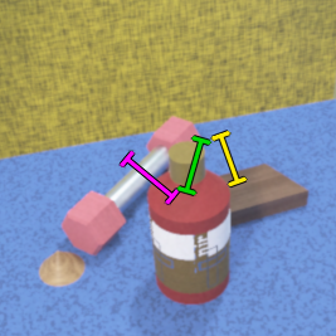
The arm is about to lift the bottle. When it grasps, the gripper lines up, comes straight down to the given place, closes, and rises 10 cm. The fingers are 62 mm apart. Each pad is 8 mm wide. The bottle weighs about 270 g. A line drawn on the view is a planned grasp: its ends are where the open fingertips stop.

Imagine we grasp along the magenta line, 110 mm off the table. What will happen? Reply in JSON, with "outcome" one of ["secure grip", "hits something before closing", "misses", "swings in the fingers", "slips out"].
{"outcome": "hits something before closing"}
